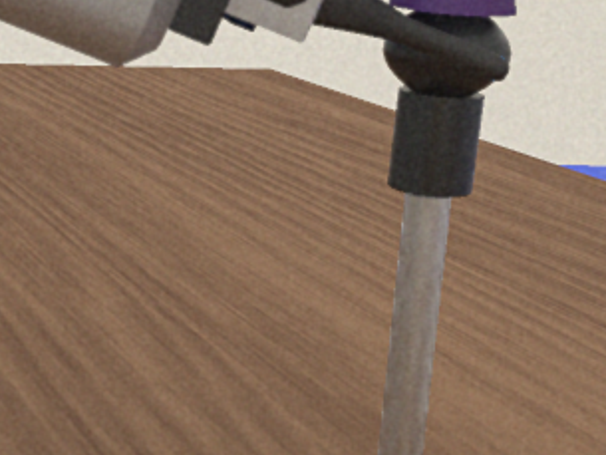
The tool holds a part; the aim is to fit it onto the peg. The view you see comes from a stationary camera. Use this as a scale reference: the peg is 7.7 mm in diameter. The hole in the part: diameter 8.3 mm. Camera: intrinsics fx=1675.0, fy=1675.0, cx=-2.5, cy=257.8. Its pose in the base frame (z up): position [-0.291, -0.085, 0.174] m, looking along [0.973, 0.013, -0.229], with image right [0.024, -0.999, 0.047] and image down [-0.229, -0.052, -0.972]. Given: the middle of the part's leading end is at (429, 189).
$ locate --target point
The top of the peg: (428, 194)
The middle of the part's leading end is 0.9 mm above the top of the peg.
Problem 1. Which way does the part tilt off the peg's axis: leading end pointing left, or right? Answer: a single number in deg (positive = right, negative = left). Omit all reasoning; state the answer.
-1
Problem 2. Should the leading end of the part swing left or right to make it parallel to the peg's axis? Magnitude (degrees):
Right, 1 deg
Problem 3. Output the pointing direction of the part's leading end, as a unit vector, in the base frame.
[0.02, 0.01, -1.00]
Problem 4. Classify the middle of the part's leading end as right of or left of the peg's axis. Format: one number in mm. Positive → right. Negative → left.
0
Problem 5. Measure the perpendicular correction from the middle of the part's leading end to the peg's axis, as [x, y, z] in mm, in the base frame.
[-0.1, 0.0, 0.0]
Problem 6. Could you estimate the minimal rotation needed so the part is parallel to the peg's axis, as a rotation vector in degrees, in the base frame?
[-1, 1, 0]
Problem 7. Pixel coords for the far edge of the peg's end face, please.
(428, 190)
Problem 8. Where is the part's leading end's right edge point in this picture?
(471, 193)
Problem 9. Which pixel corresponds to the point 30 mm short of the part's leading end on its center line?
(451, 10)
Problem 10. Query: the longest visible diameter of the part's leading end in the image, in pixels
85 px
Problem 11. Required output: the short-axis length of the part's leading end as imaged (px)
15 px
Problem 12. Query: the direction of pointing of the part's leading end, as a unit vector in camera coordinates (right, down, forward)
[-0.06, 0.97, 0.24]
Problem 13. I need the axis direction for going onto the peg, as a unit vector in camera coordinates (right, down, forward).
[-0.05, 0.97, 0.23]
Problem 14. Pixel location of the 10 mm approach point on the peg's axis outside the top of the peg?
(434, 135)
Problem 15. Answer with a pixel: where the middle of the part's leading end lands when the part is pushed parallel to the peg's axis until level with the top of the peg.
(428, 194)
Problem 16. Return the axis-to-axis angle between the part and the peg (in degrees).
1 deg
